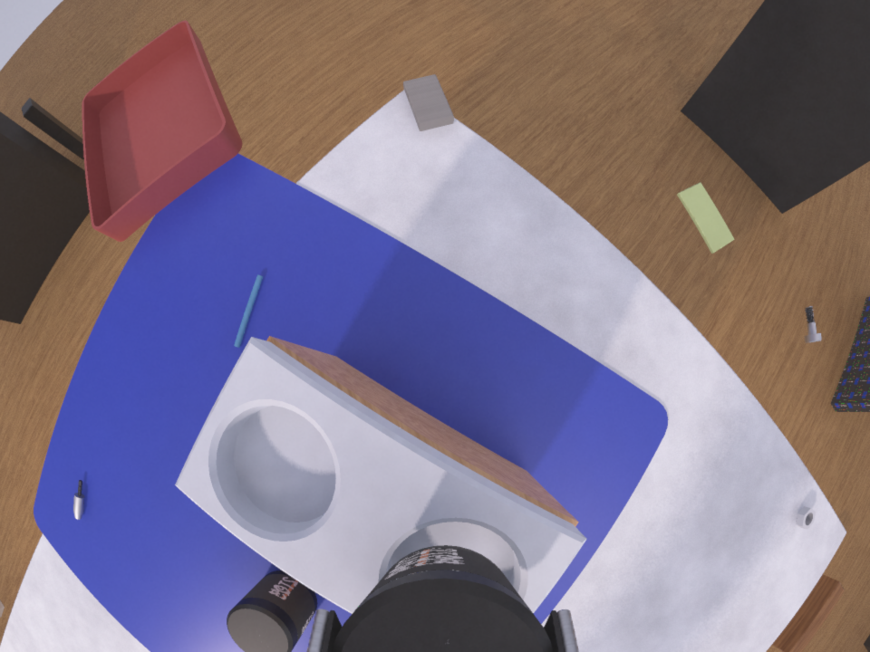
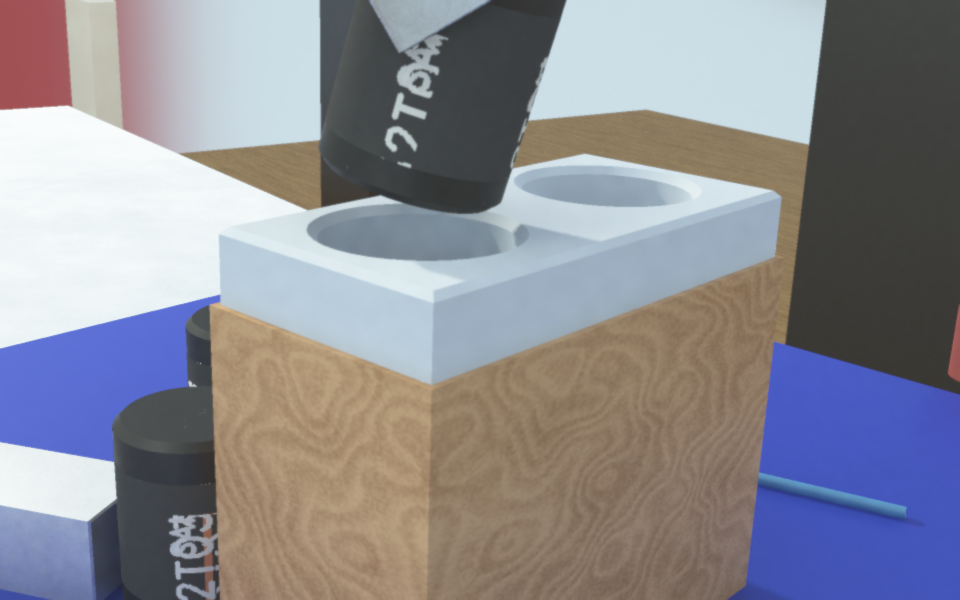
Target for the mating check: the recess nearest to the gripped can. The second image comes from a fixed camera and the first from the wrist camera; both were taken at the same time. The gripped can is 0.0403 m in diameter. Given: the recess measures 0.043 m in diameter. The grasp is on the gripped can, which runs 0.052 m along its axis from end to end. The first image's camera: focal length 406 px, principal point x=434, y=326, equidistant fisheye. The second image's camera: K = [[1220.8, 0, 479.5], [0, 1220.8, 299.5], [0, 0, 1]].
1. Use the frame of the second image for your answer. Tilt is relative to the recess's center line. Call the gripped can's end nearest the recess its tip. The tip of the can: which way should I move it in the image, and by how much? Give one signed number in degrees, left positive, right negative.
-15°
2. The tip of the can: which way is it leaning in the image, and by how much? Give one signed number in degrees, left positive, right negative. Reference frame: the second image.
15°
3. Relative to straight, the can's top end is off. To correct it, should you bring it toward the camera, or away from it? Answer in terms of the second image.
away
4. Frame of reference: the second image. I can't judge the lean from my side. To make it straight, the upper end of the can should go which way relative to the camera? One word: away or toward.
away
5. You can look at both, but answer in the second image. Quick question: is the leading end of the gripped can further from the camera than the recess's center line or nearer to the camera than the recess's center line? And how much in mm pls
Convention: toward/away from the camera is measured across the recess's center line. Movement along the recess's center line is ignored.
further, 3.4 mm
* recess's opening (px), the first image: x=453, y=584
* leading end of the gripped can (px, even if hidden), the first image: x=444, y=608
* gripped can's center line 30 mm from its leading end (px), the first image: x=443, y=642
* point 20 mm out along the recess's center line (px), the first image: x=455, y=617
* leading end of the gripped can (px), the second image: x=408, y=180
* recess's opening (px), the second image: x=418, y=229
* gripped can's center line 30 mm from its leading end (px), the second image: x=449, y=42
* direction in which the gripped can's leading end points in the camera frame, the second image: [-0.29, 0.90, 0.33]
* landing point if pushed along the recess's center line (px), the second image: x=408, y=225
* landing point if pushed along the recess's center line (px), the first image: x=444, y=592
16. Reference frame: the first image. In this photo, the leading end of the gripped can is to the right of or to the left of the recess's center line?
left
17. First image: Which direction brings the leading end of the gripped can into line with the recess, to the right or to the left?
right
